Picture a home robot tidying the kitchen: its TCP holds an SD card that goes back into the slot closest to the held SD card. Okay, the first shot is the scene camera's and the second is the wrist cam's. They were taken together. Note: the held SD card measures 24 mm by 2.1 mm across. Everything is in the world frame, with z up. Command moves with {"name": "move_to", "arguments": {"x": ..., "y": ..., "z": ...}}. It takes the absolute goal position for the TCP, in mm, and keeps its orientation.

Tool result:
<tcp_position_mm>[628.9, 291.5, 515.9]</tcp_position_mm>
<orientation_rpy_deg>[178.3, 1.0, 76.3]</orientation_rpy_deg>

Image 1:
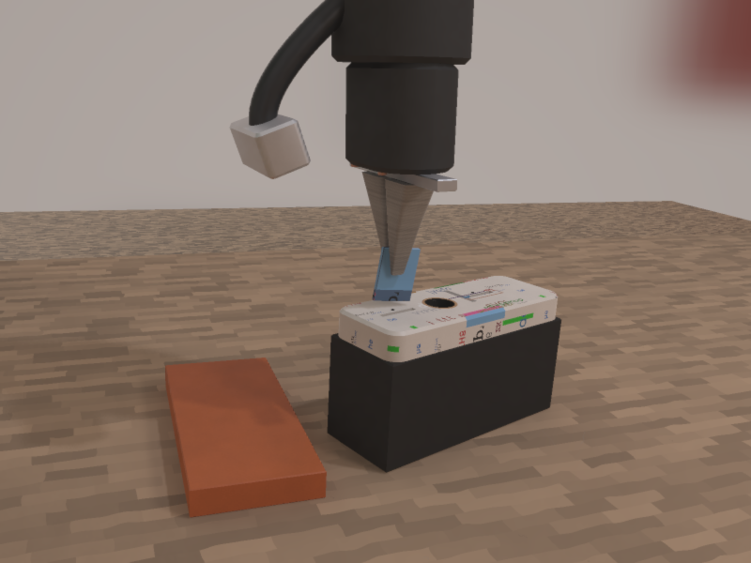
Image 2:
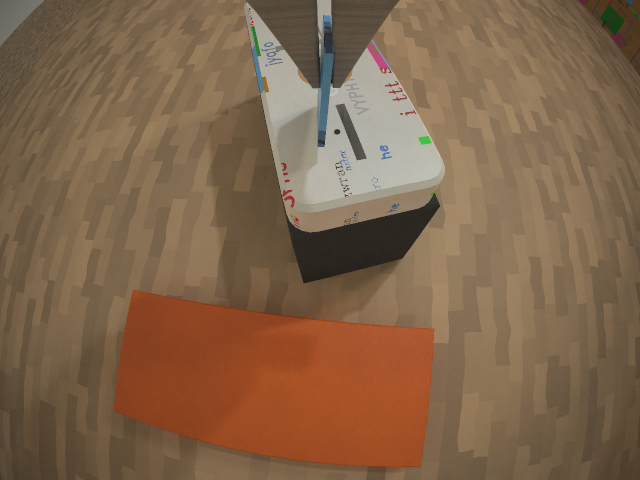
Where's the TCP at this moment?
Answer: [628.9, 291.5, 515.9]
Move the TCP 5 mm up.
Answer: {"name": "move_to", "arguments": {"x": 628.9, "y": 291.5, "z": 520.9}}
